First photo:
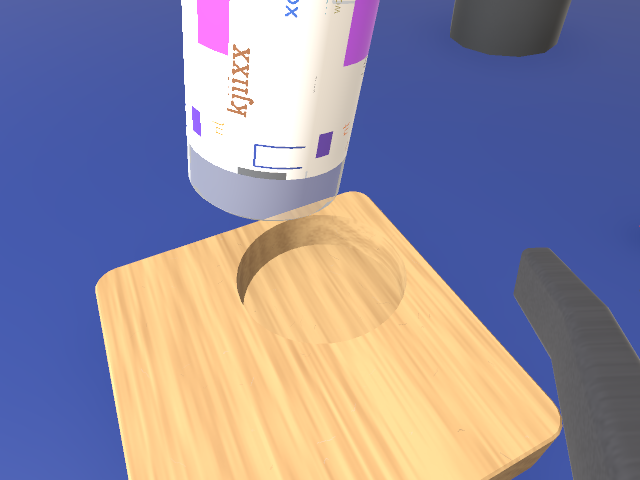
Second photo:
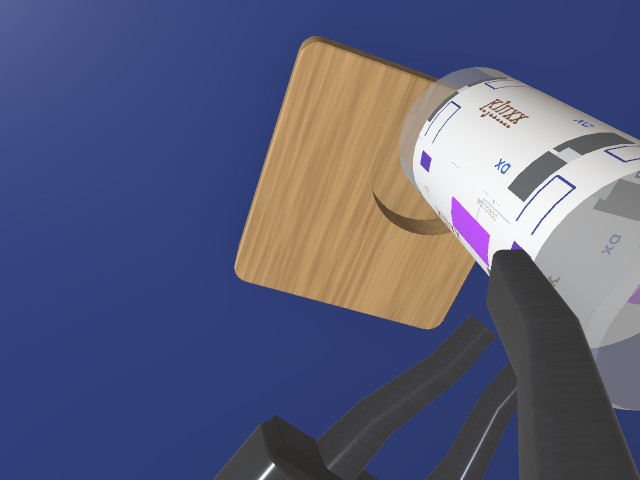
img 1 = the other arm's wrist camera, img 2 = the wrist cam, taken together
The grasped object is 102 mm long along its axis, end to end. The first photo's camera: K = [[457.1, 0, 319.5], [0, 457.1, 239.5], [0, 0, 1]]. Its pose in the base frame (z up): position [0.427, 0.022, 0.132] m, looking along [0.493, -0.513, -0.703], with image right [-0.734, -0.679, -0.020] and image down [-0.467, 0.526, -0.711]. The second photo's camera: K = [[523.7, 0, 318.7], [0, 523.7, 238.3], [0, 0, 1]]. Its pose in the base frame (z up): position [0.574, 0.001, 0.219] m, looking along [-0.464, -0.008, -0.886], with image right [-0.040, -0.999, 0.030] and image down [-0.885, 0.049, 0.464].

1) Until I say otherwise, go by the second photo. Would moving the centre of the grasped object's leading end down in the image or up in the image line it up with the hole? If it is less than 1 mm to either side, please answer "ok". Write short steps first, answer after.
Leading end at (462, 135), hole at (438, 175)
Gap along the axis ≈ 25.1 mm
Pushed straight in, it lands at (444, 116)
Its miss has a component of 58.8 px up in the image
Scale that way ≈ 2.45 px/mm
Offset = 58.8 / 2.45 = 24.0 mm
Final answer: Down
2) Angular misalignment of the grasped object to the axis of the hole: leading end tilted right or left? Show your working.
Leading end at (462, 135)
50 mm back along its center line: (543, 200)
If it were straight, that would be at (514, 190)
The difference has a component of 33.3 px right
At about 3.77 px/mm, that's 33.3 / 3.77 = 8.8 mm
Its back end leans asin(8.8 / 50) = 10° that way, so its leading end points left
Final answer: Left
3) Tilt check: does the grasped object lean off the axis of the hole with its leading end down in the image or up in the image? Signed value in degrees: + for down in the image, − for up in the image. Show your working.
Leading end at (462, 135)
50 mm back along its center line: (543, 200)
If it were straight, that would be at (514, 190)
The difference has a component of 11.8 px down in the image
At about 3.6 px/mm, that's 11.8 / 3.6 = 3.3 mm
Its back end leans asin(3.3 / 50) = 4° that way, so its leading end points up in the image
Final answer: -4
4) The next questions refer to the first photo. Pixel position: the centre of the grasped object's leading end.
(265, 179)
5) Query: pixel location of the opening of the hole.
(321, 270)
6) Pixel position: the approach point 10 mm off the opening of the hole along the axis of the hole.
(320, 249)
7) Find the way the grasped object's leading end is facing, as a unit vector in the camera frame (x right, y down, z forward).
[-0.15, 0.76, 0.64]
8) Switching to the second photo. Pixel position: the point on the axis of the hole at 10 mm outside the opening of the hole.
(444, 184)
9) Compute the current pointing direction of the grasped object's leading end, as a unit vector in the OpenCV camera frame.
[-0.21, -0.51, 0.83]
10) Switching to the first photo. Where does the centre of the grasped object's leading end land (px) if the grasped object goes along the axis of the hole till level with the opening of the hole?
(272, 236)
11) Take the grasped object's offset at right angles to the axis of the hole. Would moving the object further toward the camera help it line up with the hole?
Yes
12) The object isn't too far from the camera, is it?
Yes, it is.
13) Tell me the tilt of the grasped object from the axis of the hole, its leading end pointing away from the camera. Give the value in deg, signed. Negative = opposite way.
-4
